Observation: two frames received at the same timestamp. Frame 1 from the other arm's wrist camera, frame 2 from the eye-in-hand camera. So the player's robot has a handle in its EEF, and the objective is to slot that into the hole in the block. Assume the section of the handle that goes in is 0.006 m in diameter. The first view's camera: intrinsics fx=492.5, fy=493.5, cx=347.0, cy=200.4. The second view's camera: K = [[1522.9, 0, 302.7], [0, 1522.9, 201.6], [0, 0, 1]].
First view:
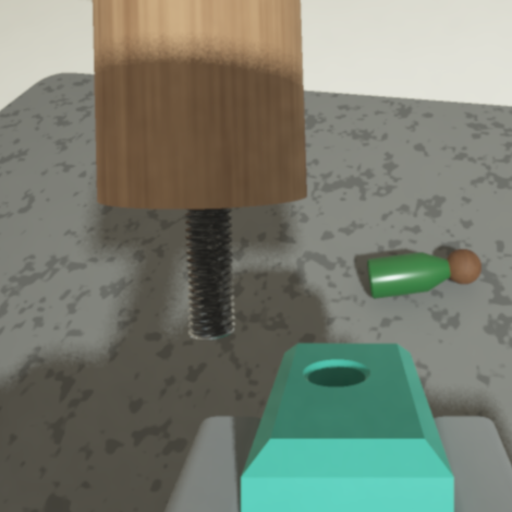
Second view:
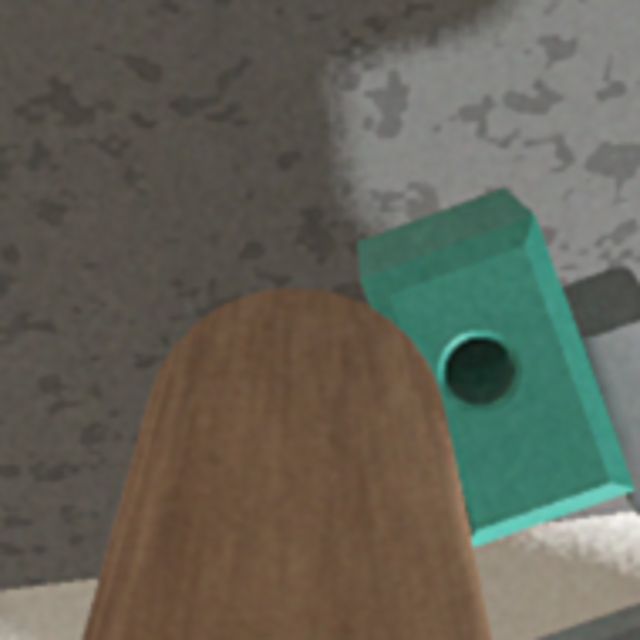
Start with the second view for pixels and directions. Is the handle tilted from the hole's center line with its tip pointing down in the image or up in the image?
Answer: up
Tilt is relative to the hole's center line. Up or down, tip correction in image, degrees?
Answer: Down 3°
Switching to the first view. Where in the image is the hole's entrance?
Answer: (336, 372)
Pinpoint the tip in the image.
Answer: (211, 332)
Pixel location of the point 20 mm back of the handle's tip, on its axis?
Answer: (207, 180)
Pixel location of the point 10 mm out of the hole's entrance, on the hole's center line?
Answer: (336, 289)
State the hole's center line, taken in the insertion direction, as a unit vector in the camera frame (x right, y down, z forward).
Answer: [0.00, 1.00, 0.06]
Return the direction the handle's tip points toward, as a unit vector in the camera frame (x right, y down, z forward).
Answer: [0.00, 0.99, 0.11]
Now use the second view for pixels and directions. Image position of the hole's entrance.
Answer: (479, 372)
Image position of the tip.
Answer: (297, 378)
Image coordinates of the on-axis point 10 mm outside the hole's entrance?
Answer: (489, 396)
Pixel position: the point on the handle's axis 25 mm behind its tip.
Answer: (294, 462)
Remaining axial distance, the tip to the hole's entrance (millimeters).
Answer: 2.9 mm
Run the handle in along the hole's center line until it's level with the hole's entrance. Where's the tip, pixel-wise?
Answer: (297, 372)
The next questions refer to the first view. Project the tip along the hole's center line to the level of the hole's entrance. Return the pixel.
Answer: (212, 353)
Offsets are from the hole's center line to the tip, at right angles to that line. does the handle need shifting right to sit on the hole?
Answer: yes
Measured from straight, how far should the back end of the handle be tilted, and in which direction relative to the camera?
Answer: 3°, away from the camera
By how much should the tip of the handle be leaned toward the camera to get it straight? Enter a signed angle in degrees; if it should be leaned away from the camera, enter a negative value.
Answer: 3°
